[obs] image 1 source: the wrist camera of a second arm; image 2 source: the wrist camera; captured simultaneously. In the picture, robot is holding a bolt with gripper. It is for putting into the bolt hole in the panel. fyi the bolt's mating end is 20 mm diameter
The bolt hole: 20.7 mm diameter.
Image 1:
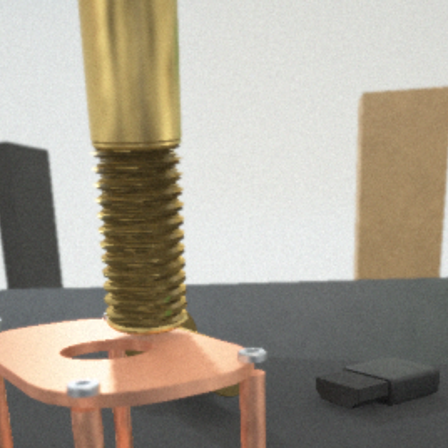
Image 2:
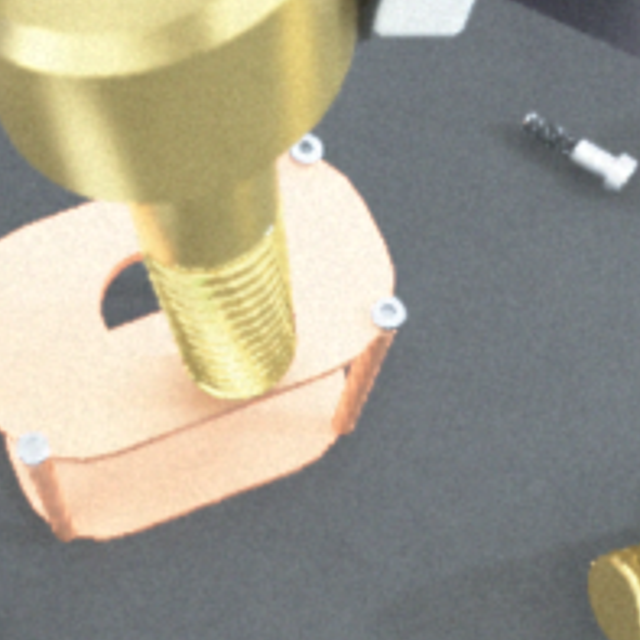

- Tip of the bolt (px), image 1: [147, 321]
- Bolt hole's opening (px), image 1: [107, 348]
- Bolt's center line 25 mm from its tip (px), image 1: [140, 215]
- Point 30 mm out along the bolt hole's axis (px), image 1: [94, 205]
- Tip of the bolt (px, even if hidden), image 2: [239, 347]
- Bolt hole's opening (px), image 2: [157, 301]
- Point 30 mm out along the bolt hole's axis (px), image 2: [152, 195]
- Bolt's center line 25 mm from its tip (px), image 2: [220, 267]
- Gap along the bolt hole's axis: 3 mm
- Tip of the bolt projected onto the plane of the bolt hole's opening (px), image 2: [238, 355]
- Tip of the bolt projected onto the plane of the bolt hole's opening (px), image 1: [148, 333]

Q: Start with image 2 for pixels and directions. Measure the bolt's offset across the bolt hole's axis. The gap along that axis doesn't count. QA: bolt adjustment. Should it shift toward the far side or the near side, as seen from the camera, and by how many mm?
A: Far side, 10 mm

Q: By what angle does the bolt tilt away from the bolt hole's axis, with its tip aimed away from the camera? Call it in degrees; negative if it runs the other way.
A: 0

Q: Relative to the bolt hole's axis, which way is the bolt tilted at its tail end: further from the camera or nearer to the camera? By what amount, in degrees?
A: 0°

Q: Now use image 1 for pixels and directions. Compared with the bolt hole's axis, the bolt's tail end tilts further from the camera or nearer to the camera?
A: Nearer
